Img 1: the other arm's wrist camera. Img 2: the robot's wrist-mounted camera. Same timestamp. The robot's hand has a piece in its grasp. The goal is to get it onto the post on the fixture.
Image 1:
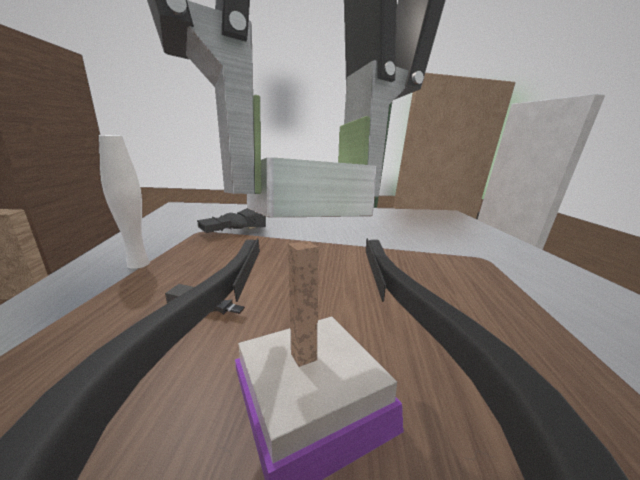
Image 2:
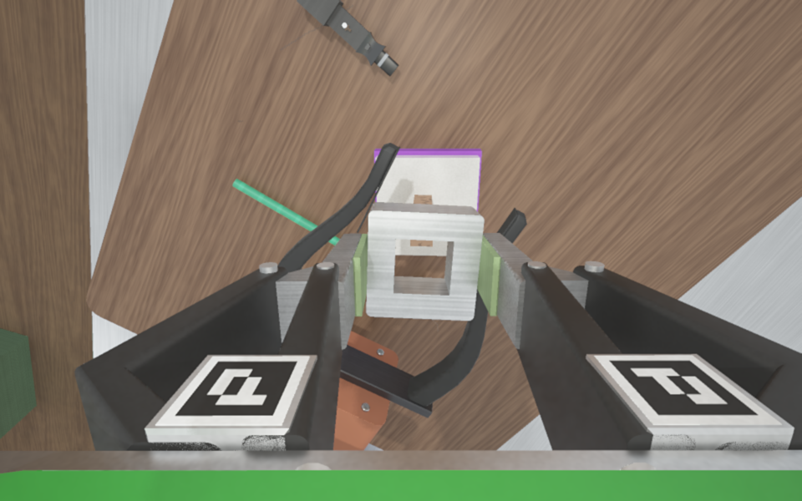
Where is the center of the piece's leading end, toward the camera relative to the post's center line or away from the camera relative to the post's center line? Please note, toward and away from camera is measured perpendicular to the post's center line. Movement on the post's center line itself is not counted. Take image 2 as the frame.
Away
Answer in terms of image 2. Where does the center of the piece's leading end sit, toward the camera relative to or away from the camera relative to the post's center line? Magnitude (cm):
Away, 0.23 cm
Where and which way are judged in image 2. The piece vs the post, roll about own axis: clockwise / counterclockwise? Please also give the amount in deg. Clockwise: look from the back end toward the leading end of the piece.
Clockwise, 3°
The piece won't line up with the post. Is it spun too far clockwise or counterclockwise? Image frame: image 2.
It's spun 3° too far clockwise.
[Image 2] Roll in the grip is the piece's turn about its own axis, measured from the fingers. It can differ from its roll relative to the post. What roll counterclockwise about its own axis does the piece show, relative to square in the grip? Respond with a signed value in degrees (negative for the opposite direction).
-3
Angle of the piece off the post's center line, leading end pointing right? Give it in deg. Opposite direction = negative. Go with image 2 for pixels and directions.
-3
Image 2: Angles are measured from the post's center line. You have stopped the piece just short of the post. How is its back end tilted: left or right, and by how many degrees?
Right, 3°
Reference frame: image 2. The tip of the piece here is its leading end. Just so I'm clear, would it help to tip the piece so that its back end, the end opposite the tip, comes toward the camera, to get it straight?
No
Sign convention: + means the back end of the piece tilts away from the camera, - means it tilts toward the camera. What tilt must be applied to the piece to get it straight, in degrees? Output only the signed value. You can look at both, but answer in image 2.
+4
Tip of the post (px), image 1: (303, 245)
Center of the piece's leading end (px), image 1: (305, 211)
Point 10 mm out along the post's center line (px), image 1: (302, 222)
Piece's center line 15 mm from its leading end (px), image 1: (305, 173)
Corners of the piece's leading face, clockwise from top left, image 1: (246, 208), (327, 208), (375, 216), (268, 217)
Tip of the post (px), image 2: (421, 235)
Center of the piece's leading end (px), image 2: (420, 253)
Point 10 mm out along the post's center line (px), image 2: (421, 243)
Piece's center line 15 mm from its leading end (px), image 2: (422, 265)
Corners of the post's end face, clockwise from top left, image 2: (410, 224), (433, 225), (432, 246), (410, 246)
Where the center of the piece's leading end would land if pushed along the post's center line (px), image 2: (421, 240)
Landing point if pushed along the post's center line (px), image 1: (305, 246)
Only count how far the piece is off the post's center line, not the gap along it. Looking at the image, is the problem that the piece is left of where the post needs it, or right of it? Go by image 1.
It's right of it.
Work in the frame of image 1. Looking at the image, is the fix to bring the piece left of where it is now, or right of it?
The fix is to bring it left.
